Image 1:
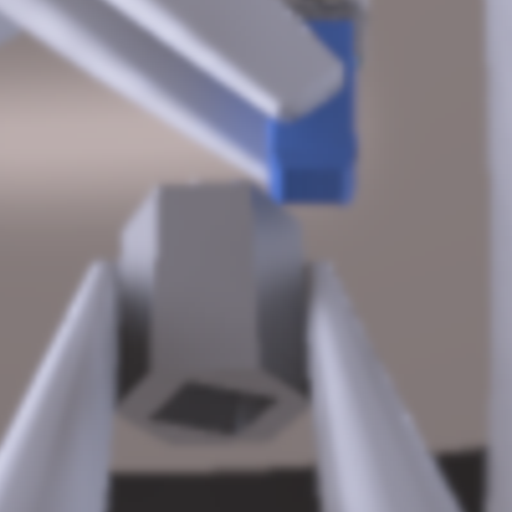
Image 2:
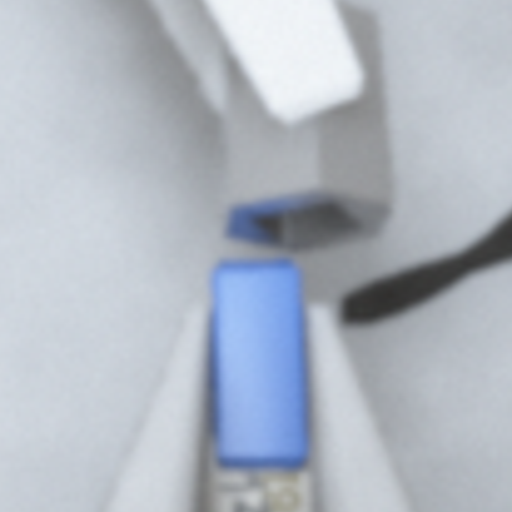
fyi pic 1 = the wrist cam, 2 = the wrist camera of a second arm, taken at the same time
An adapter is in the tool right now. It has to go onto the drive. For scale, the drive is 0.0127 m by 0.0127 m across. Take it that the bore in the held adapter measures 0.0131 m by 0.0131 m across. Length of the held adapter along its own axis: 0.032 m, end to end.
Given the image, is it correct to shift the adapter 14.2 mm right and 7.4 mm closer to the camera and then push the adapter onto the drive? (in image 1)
Not yet. Tilt the adapter's rear end 4° left, pivoting on its leading end. Roll it 26° counterclockwise, as seen from its rear end. Then make that move, and push it straight on.
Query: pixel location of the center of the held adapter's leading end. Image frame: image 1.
(211, 226)
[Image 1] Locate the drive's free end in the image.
(312, 187)
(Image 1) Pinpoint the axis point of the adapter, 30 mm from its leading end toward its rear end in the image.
(212, 399)
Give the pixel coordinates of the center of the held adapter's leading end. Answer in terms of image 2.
(307, 223)
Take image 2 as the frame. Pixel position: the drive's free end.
(255, 267)
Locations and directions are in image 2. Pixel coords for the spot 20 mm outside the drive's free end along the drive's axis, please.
(251, 146)
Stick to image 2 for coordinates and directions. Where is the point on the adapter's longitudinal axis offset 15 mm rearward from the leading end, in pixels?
(302, 130)
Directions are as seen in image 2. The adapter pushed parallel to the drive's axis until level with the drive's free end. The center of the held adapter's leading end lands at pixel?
(308, 241)
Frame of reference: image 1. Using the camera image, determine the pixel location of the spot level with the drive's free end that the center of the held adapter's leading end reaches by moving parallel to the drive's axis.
(213, 213)
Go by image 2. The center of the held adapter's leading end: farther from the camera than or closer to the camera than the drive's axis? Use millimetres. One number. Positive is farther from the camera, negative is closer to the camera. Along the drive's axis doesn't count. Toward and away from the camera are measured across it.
-14.0
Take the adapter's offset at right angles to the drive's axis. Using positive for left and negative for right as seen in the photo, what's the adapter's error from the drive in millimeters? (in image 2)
-7.7 mm
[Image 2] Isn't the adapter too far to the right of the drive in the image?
Yes
